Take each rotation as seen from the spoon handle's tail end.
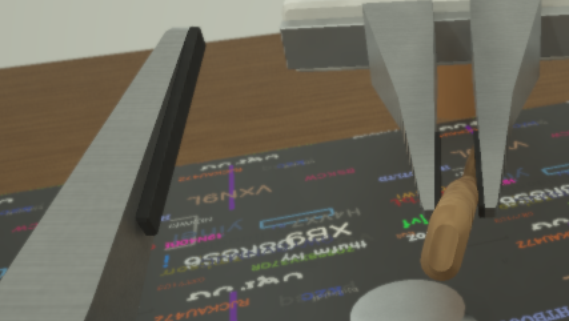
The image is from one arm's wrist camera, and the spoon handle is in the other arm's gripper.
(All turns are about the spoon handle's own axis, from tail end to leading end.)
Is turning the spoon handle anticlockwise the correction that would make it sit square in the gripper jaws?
No
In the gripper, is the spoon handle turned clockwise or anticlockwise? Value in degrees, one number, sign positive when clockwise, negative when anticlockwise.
-17
